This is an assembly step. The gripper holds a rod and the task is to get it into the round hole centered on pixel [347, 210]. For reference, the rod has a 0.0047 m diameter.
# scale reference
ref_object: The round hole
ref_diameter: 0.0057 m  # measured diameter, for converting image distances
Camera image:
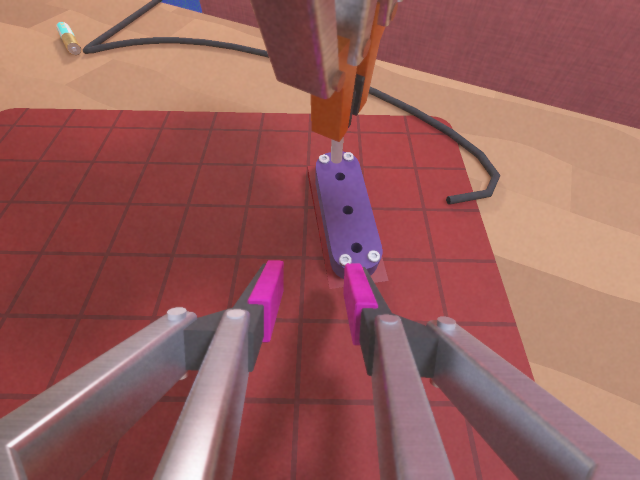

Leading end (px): (336, 159)
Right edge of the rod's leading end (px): (341, 159)
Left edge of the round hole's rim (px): (342, 209)
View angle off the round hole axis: 34°
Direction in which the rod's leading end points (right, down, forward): [0.00, 0.49, 0.87]
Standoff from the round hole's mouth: 38.0 mm
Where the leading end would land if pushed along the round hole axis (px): (331, 209)

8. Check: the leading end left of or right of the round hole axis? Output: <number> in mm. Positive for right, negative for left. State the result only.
-8.7

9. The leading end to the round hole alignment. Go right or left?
Right

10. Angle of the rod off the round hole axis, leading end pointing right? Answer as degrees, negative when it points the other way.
2
